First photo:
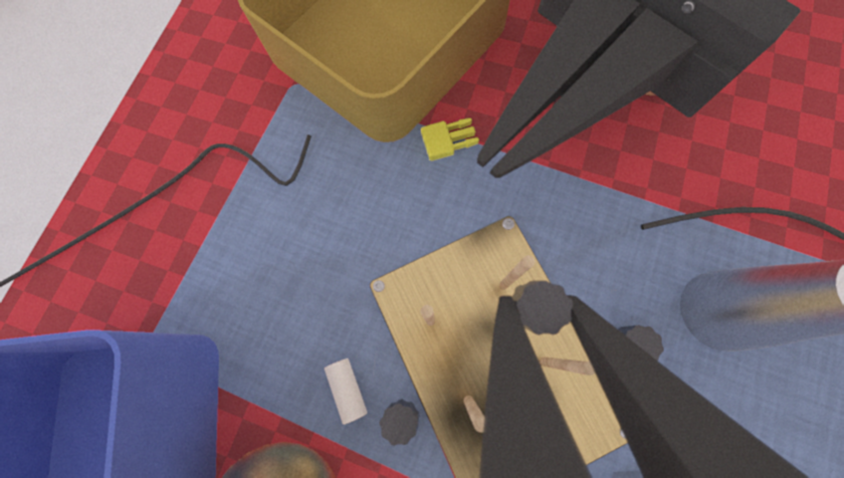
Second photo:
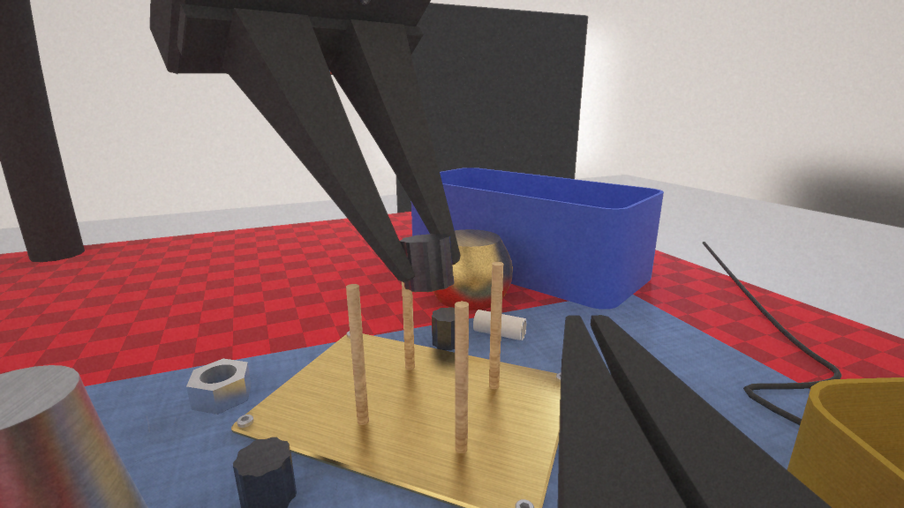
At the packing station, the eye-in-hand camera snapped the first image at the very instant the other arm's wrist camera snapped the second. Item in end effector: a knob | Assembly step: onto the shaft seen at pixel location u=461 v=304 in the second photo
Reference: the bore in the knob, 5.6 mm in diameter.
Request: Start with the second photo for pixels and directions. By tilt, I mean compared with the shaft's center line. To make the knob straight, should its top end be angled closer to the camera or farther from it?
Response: It should be angled closer to the camera.
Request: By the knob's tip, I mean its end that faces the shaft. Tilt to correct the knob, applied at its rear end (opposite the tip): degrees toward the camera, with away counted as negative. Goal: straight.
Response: 7.6°
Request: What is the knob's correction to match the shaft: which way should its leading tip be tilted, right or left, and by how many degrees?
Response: Left, 4.7 degrees
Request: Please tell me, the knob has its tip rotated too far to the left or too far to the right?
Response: Too far to the right.
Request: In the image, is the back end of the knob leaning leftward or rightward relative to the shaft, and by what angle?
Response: Leftward, 4.7°
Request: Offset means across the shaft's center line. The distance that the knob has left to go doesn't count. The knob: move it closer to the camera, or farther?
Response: Closer
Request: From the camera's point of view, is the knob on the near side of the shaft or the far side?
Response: The far side.
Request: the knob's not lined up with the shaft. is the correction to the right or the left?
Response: to the right
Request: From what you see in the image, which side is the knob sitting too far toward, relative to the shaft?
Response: The left
